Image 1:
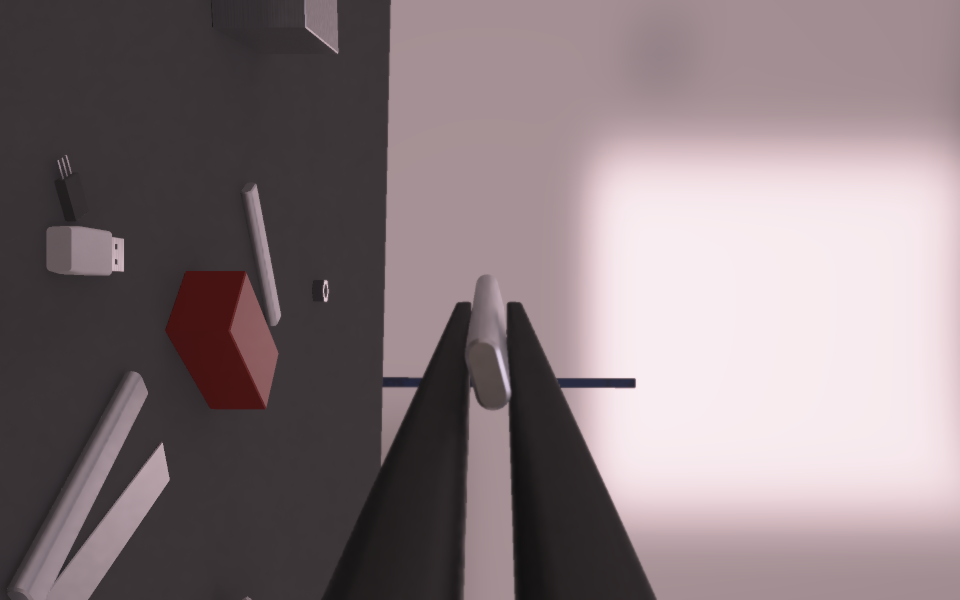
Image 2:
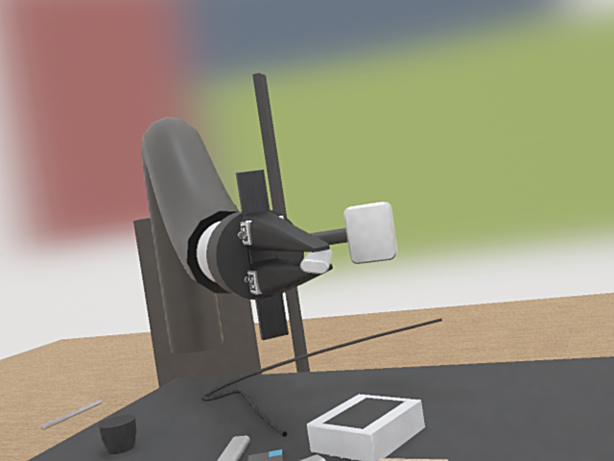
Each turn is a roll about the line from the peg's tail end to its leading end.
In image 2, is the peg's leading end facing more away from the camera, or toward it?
toward
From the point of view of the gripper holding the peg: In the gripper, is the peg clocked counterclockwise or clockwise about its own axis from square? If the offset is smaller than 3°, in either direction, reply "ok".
counterclockwise
